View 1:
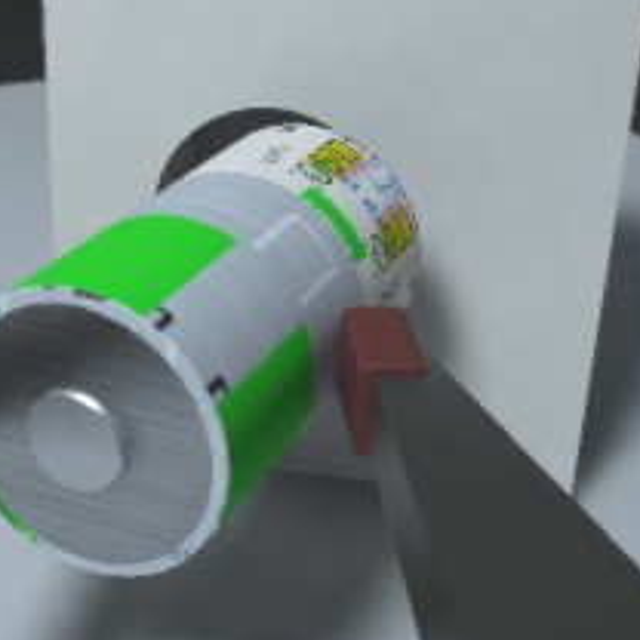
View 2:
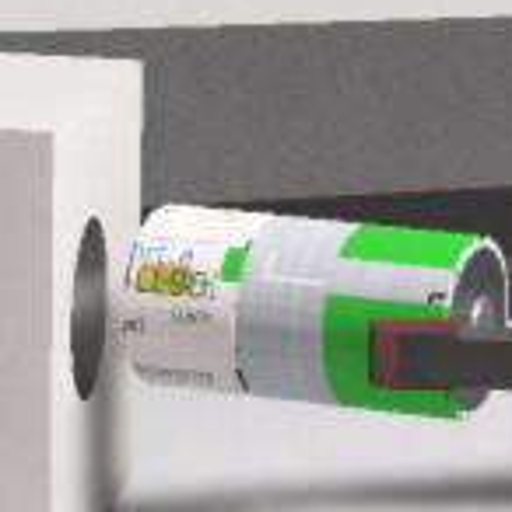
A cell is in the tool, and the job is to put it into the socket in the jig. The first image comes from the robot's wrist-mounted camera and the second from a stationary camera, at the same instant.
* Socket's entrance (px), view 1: (265, 218)
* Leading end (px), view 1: (305, 241)
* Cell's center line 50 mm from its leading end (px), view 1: (131, 393)
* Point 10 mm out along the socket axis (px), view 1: (255, 244)
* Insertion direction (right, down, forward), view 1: [0.23, -0.44, 0.87]
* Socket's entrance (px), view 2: (89, 308)
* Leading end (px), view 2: (161, 294)
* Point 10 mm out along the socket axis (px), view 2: (145, 311)
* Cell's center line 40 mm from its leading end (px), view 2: (367, 317)
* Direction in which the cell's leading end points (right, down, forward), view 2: [-0.96, -0.10, 0.27]
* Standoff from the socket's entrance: 11.6 mm
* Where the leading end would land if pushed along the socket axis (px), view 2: (97, 291)
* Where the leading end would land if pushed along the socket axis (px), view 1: (314, 211)

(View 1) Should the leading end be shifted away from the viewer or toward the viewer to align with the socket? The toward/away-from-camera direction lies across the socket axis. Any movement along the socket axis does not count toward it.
Away

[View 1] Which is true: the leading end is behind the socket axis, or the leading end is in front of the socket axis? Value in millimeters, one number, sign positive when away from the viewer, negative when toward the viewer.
-3.5

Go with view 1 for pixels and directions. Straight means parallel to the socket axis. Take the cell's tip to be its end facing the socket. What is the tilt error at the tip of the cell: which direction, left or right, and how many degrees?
Right, 15°

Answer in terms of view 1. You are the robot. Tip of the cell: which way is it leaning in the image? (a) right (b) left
a

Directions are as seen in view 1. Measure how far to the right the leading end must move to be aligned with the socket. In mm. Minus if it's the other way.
-6.3

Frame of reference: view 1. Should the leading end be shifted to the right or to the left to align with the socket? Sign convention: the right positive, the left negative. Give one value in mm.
-6.3

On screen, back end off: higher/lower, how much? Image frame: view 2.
Lower, 3°

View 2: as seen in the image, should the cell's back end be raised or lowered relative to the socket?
it should be raised.
